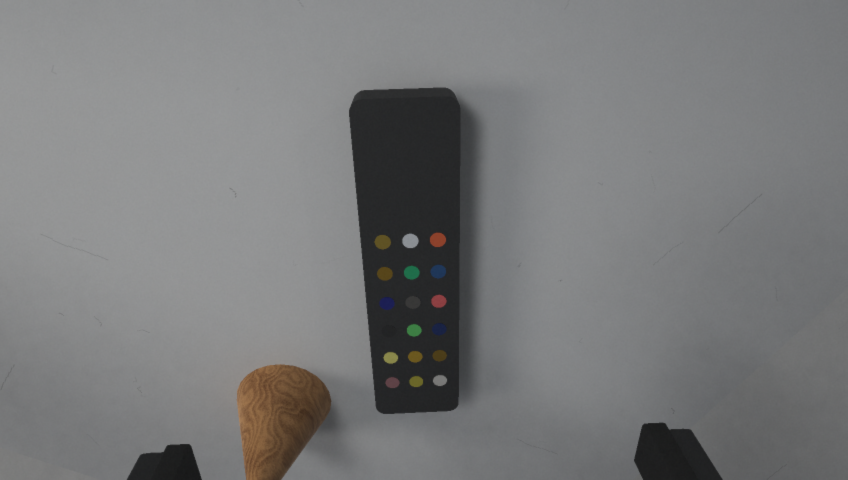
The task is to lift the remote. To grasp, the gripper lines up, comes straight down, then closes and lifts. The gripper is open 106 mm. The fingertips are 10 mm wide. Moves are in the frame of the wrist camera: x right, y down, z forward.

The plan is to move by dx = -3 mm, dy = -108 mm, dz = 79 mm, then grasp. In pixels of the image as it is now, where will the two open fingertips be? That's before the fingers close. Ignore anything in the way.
[277, 98] and [546, 90]

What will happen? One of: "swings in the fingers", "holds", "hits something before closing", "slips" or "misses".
holds

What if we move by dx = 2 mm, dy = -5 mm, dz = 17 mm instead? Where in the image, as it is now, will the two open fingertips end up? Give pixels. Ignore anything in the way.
[232, 417] and [619, 400]
